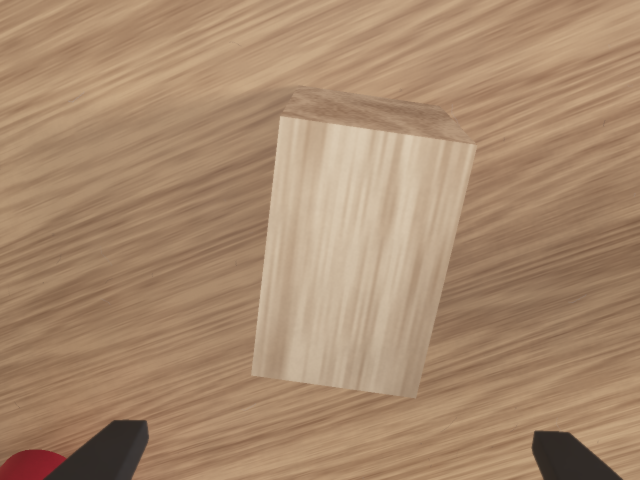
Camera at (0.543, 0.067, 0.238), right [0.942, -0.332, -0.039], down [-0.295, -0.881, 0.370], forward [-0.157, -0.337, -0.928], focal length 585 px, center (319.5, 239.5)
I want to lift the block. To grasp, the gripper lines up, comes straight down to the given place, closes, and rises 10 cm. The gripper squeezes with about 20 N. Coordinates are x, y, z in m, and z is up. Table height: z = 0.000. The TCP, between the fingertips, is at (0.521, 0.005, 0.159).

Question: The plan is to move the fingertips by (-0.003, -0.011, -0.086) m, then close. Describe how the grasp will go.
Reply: The fingers miss it, and close on air.

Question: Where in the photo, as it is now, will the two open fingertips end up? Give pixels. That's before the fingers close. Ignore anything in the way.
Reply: (242, 275) and (448, 278)

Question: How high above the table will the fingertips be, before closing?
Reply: 0.073 m
